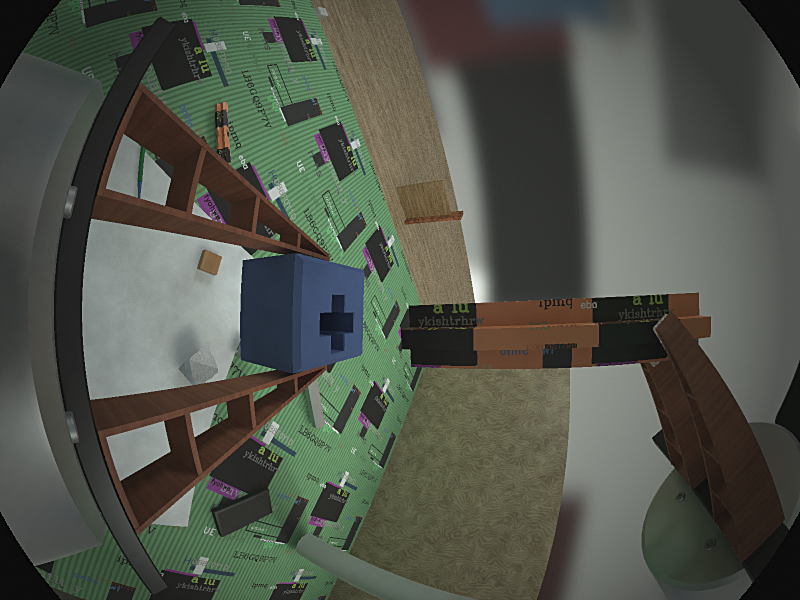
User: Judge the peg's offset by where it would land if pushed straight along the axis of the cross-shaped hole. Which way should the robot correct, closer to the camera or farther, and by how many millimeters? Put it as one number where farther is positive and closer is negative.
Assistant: +2.9 mm

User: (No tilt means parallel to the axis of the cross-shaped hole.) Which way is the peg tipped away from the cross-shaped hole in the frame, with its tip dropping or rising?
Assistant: dropping

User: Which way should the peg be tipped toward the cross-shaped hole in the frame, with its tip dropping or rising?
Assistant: rising

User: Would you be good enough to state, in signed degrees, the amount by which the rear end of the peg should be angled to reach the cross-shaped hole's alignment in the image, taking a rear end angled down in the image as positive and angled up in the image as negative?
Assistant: +3°

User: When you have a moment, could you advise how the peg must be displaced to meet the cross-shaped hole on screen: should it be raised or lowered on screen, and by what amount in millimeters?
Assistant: Raised, 2.2 mm
